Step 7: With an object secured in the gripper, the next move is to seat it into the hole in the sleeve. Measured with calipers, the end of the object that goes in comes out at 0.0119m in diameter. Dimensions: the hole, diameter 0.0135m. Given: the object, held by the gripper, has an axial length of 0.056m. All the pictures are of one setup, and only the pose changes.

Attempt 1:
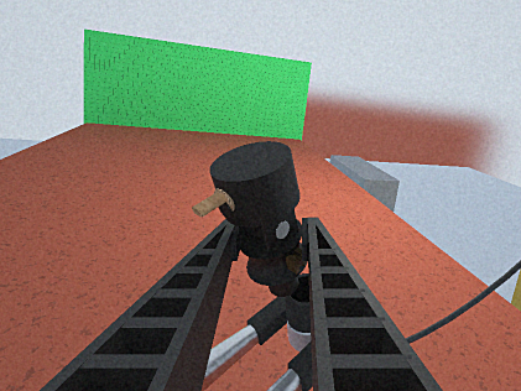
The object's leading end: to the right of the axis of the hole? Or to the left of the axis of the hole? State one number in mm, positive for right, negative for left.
-8
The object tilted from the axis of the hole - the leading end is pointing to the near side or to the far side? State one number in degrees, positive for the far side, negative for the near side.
3.7
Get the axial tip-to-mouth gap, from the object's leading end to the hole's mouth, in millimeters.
3

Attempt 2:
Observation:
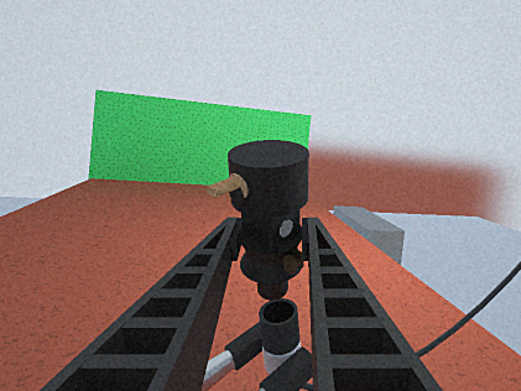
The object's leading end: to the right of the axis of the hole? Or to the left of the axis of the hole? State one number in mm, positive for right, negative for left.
-1
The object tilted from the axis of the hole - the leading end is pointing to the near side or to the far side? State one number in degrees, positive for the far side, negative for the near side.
8.2
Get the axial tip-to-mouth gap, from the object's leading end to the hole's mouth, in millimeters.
18

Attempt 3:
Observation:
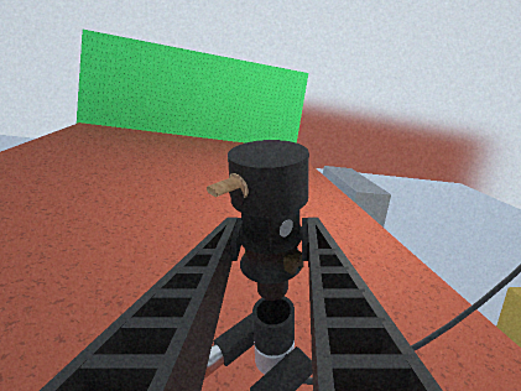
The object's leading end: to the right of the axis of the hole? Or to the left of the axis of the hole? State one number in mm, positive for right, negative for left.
0
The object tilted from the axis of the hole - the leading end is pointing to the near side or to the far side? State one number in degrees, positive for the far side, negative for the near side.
0.0
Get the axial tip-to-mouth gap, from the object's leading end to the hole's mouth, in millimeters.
10

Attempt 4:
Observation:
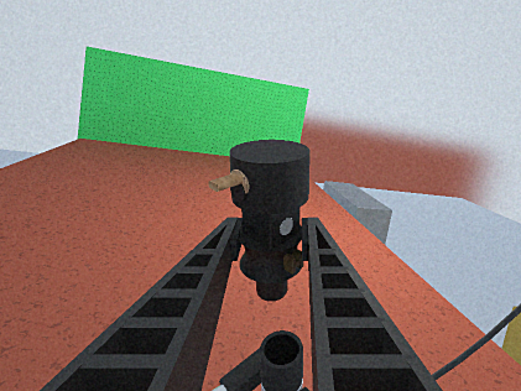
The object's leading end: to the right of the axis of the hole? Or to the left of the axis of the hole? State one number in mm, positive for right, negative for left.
-3
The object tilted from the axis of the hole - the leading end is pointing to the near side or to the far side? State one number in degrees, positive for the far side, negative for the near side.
0.0
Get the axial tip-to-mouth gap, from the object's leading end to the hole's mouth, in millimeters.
23

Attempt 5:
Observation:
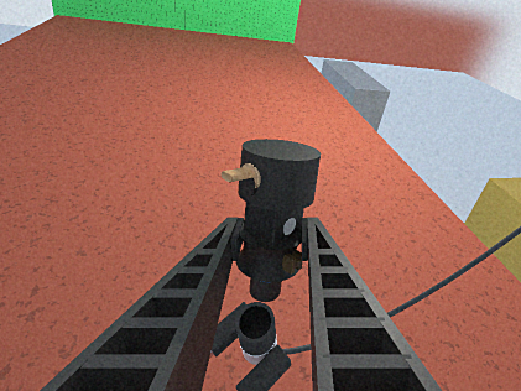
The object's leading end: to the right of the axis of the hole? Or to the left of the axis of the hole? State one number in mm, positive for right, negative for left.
6
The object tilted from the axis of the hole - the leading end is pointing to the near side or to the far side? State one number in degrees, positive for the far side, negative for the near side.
-22.9
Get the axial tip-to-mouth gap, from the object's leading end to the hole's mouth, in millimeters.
26

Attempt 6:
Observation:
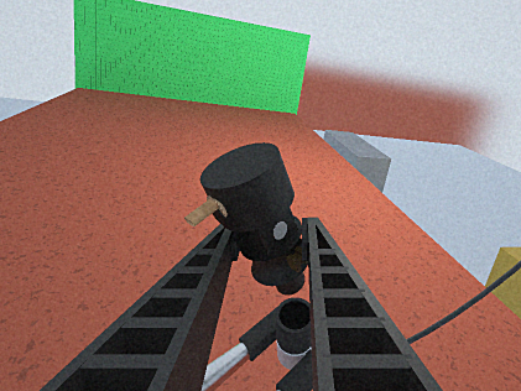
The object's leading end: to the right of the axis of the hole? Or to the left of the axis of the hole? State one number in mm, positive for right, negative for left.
-1
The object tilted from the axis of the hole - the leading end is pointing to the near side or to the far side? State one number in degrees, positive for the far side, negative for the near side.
0.1
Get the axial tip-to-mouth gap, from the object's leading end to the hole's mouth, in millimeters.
21

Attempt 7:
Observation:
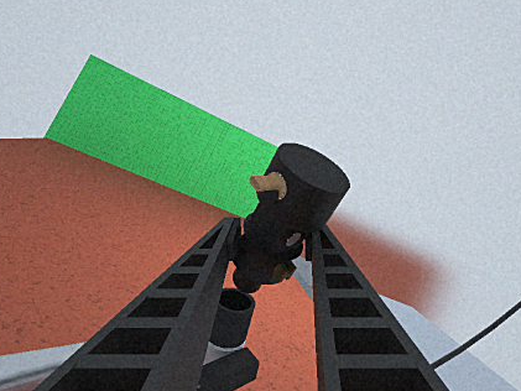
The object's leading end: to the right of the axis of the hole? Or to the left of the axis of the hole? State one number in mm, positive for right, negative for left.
2
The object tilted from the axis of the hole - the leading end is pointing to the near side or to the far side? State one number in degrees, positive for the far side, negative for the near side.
18.7
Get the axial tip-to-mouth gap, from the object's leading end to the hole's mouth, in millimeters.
9

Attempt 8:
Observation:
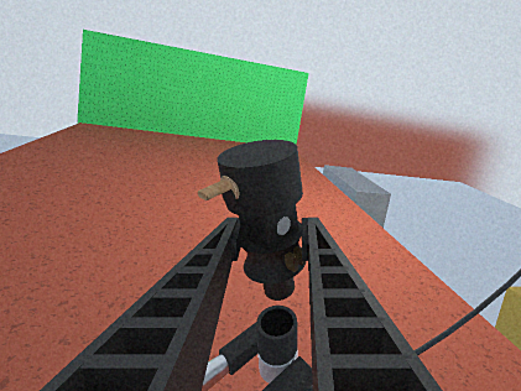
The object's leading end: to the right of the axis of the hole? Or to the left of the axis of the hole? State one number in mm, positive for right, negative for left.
1
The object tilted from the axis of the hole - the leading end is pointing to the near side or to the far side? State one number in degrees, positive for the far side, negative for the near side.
-1.7
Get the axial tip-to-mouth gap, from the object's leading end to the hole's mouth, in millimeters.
19
